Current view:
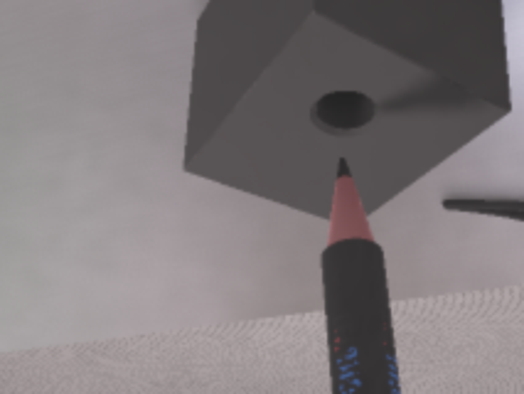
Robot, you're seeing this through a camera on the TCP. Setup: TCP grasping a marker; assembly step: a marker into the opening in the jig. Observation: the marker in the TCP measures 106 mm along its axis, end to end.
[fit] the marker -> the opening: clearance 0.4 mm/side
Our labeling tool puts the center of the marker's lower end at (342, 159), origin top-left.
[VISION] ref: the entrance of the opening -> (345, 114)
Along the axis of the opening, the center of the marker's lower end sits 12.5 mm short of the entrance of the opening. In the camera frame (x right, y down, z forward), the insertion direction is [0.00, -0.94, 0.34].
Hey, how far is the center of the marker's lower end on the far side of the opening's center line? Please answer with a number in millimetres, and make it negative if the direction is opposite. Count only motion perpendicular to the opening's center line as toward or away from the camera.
0.3
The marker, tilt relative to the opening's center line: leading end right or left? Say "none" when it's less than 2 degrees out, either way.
Left
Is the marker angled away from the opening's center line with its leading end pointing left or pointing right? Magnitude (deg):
Left, 4.9 degrees
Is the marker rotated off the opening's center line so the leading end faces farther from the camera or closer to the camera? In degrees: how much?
Farther, 6.6 degrees
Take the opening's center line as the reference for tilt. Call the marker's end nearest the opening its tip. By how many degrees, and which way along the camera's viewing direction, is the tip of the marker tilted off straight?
6.6° away from the camera
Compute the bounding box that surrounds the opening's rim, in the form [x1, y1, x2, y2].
[315, 94, 375, 133]
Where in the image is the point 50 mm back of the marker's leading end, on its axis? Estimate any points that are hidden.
(361, 346)
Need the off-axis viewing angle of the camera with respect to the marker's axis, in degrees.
49.1 degrees
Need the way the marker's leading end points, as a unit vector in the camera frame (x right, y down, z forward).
[-0.09, -0.89, 0.45]
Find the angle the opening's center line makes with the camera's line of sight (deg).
52.3 degrees
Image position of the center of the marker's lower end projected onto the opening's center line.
(345, 158)
